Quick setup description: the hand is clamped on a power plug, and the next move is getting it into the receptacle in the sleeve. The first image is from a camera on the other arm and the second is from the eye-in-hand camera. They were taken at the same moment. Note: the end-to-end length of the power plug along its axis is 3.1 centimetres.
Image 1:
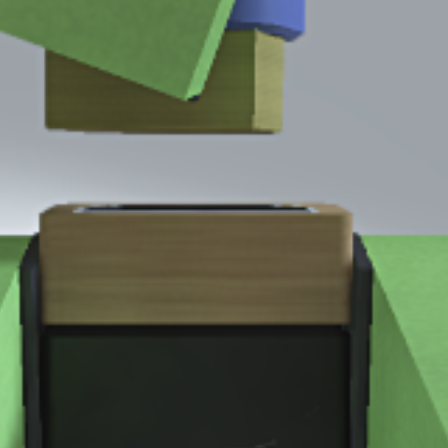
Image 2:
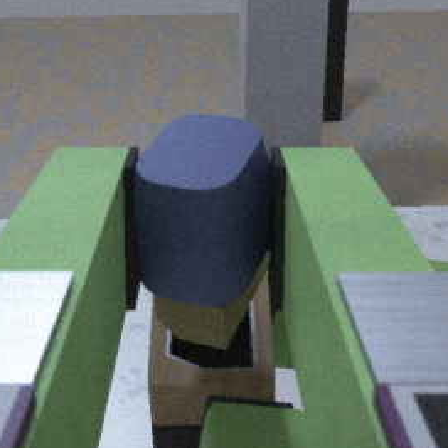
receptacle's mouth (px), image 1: (196, 208)
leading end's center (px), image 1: (174, 132)
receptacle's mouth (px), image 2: (211, 323)
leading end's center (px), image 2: (210, 300)
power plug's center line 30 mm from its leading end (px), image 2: (200, 152)
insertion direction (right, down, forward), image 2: [0.03, 0.81, 0.59]
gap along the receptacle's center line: 7.4 mm
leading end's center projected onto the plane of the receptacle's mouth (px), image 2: (211, 331)
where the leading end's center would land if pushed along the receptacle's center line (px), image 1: (174, 208)
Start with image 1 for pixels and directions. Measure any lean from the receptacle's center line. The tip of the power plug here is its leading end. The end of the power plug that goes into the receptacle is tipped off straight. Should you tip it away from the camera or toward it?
away
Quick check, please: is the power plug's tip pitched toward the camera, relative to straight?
Yes
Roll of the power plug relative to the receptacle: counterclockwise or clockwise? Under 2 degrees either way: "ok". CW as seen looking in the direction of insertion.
clockwise
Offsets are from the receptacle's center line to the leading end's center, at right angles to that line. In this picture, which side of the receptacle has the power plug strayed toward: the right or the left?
It has strayed toward the left.
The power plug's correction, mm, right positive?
2.1 mm
